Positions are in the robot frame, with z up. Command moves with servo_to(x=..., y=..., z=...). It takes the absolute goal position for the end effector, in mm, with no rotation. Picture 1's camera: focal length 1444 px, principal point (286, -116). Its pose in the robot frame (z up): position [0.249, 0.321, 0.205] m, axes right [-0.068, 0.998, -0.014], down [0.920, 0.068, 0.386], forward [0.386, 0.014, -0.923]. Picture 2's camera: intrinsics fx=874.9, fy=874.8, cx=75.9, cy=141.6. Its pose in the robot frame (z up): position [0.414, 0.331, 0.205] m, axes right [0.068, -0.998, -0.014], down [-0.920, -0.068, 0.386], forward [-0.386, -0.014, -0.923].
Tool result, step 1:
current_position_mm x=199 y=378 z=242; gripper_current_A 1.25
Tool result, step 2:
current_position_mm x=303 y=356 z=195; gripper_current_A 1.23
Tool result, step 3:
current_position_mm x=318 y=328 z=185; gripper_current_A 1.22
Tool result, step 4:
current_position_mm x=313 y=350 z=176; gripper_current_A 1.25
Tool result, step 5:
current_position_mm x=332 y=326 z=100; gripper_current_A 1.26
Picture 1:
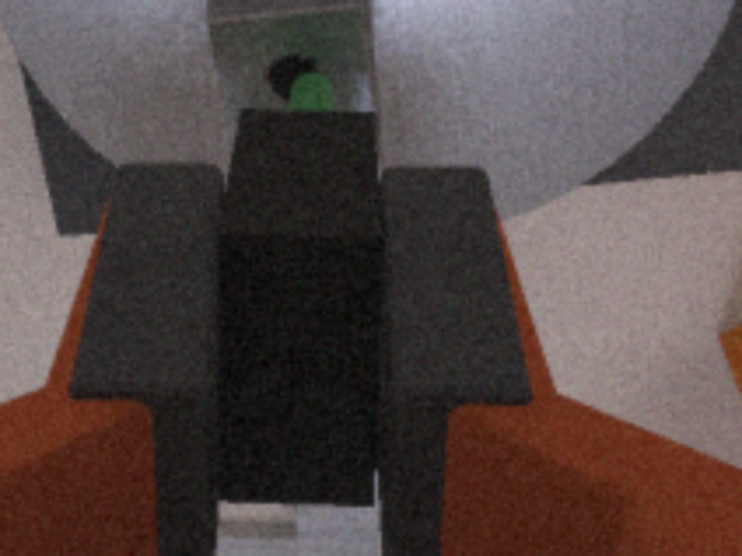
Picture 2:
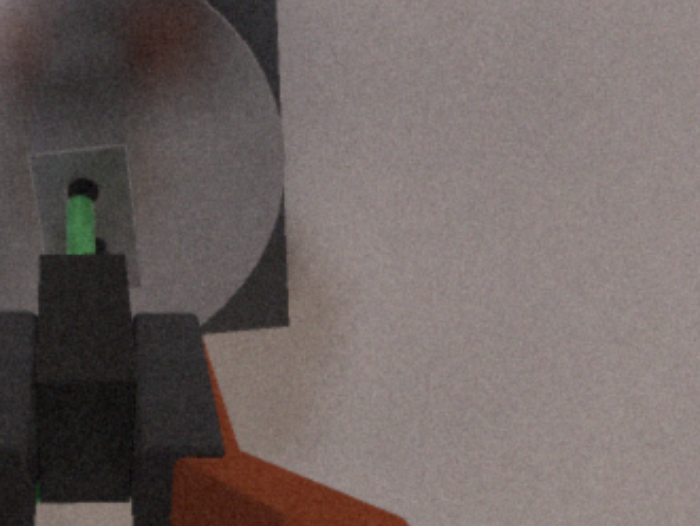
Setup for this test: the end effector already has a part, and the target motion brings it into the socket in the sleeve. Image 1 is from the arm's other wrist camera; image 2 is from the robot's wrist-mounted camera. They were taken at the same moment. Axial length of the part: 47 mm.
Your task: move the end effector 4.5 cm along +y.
servo_to(x=332, y=371, z=100)
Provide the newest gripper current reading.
1.26 A
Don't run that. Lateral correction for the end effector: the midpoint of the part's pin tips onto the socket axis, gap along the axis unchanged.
servo_to(x=332, y=325, z=100)
